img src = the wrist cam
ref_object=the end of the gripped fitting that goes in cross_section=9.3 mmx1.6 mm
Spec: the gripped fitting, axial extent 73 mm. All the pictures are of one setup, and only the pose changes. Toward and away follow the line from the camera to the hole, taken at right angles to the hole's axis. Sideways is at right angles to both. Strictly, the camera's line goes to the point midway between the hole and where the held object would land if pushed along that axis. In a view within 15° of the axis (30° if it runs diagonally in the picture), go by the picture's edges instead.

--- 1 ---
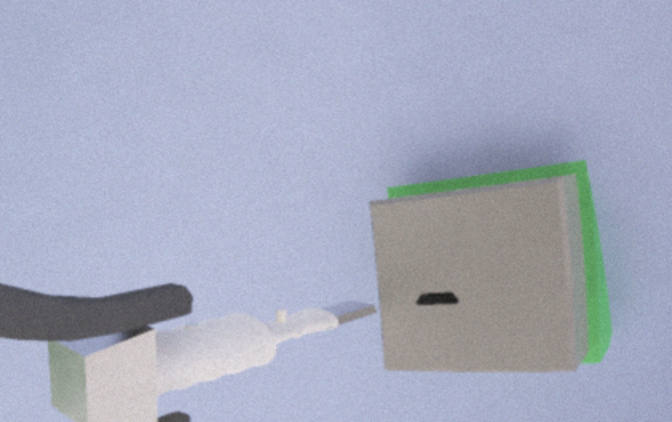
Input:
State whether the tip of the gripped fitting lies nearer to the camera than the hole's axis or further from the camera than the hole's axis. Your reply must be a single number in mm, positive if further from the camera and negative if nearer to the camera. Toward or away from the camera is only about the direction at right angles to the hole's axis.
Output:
+16.0
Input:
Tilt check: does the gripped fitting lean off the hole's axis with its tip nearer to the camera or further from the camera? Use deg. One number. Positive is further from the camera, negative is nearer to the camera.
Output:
-9
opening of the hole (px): [437, 298]

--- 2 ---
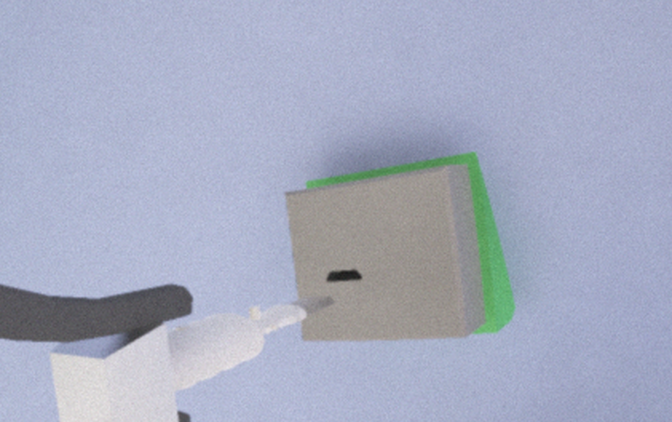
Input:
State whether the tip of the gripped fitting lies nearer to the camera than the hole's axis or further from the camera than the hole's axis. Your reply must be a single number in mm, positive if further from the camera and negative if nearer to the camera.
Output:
+1.8
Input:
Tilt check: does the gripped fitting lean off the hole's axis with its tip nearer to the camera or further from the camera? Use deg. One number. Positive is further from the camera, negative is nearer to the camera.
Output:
+1
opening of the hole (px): [343, 275]

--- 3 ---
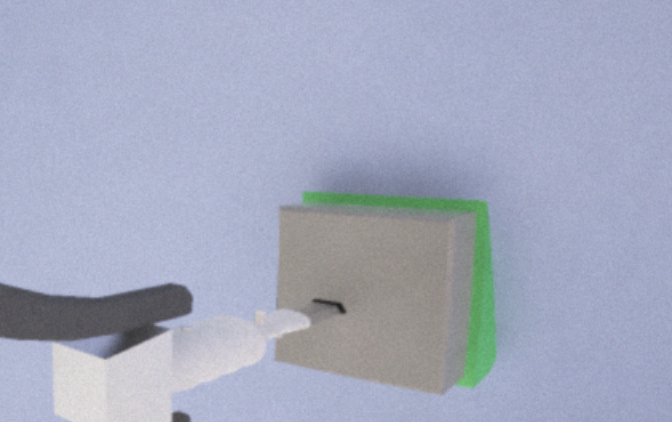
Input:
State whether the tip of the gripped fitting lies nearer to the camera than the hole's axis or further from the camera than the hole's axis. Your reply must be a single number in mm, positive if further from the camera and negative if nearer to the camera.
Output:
0.0
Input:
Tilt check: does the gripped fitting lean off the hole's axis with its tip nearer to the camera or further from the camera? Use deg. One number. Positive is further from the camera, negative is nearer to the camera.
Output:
0
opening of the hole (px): [327, 306]

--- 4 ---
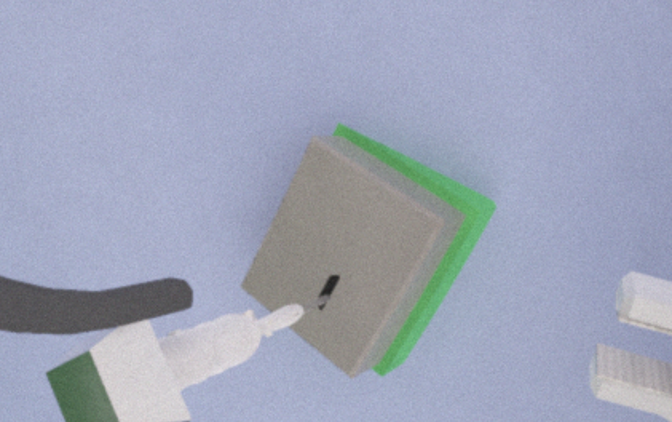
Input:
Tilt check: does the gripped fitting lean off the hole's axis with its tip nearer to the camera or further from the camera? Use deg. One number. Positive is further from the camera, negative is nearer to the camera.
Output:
+1
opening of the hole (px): [327, 291]

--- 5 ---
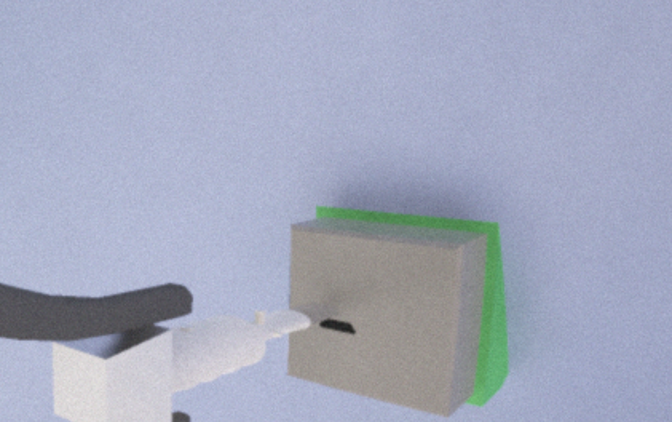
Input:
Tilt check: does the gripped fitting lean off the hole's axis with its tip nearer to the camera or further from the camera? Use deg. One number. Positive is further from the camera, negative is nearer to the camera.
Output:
+4
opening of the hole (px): [337, 325]

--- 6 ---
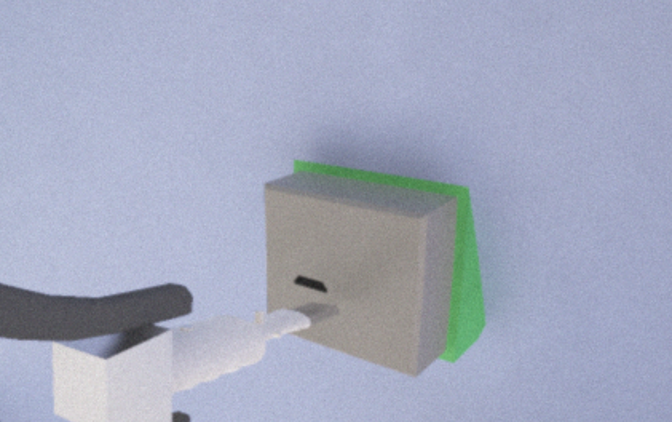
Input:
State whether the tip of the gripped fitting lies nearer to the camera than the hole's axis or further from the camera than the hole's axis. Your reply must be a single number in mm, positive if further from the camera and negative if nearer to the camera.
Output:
-4.4
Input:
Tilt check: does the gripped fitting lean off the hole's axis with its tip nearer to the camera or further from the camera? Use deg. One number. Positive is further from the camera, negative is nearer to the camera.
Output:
+11
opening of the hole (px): [310, 283]

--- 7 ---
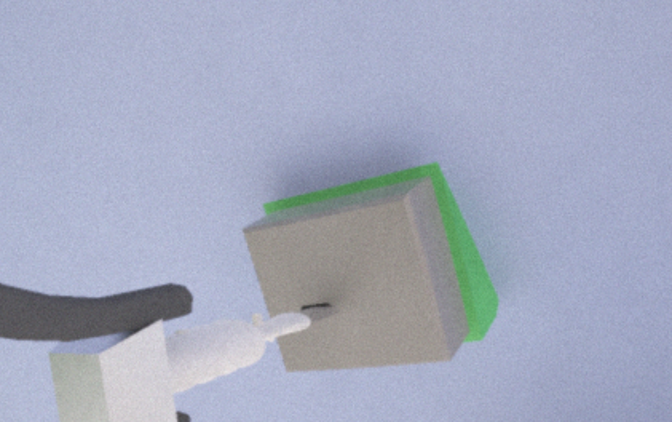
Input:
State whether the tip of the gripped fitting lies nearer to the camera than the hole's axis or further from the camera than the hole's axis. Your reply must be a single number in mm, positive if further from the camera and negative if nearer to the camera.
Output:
-2.9
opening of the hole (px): [316, 309]

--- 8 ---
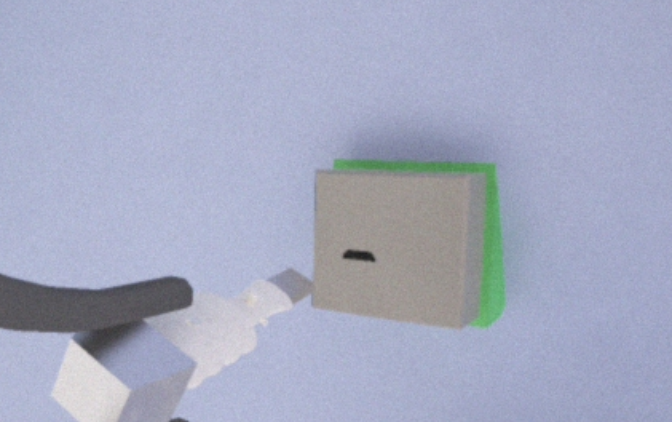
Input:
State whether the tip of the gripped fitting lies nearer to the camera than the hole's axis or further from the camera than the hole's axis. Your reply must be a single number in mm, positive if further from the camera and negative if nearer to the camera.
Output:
+0.9
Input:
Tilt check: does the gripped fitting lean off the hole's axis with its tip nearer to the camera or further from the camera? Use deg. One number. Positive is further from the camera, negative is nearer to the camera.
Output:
+4
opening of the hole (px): [358, 255]
